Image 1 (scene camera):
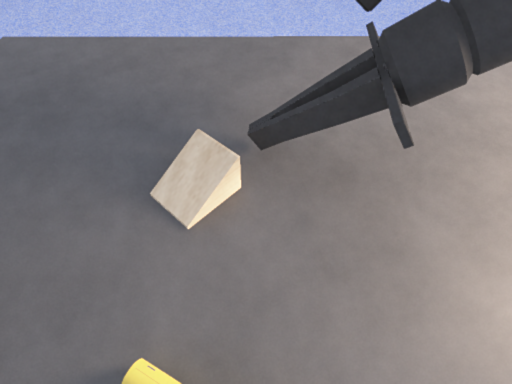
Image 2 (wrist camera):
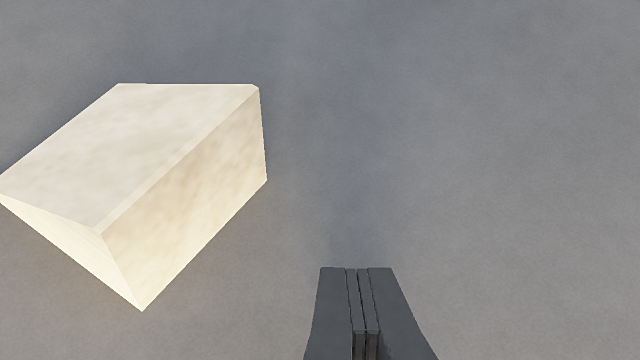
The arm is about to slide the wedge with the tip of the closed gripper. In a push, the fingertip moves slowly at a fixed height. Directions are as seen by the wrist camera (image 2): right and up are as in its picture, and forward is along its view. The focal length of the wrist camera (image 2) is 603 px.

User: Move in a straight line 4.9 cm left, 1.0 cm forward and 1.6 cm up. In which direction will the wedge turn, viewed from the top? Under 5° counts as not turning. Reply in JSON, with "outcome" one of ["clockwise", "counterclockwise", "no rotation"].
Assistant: {"outcome": "clockwise"}

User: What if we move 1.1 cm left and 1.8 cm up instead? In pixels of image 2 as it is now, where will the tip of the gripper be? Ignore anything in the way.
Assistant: (300, 229)

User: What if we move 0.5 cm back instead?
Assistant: (355, 318)

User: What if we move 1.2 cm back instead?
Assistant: (357, 328)

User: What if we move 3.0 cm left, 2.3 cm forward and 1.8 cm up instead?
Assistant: (227, 220)

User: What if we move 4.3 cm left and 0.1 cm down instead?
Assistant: (152, 319)
